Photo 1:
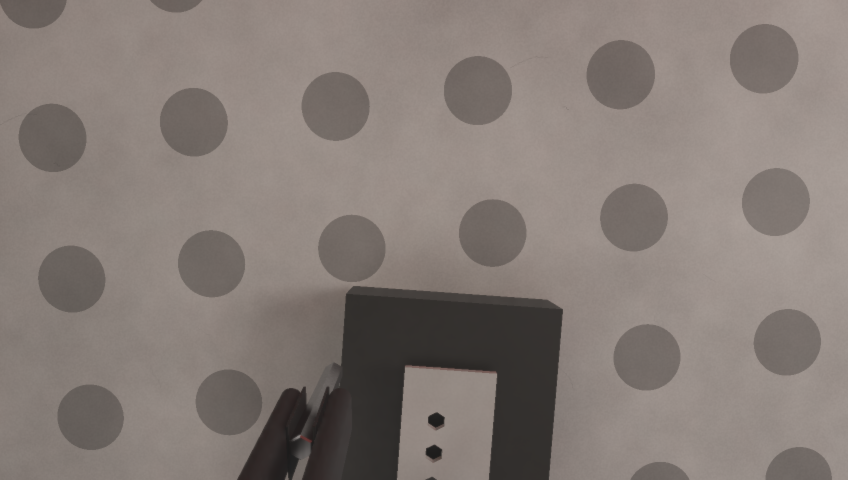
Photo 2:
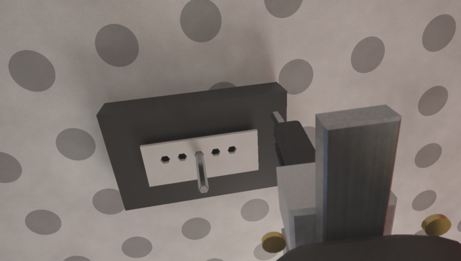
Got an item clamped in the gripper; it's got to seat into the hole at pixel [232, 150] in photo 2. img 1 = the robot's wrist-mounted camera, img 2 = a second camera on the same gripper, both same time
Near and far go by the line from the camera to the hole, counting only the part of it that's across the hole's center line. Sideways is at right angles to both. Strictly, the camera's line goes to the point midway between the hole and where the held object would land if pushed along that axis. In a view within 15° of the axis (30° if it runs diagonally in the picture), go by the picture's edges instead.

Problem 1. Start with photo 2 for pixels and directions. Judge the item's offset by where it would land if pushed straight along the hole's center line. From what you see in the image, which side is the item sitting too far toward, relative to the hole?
The right
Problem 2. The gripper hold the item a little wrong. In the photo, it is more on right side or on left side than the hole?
Right side
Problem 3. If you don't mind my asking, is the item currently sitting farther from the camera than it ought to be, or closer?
closer
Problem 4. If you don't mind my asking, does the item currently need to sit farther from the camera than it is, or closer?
farther
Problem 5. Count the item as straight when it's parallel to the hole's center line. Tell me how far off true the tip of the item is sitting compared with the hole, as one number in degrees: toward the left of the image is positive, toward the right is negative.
-4°
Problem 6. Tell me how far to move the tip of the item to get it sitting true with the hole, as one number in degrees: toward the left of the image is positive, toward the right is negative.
4°
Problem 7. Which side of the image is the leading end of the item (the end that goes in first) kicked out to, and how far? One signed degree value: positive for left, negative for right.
-4°
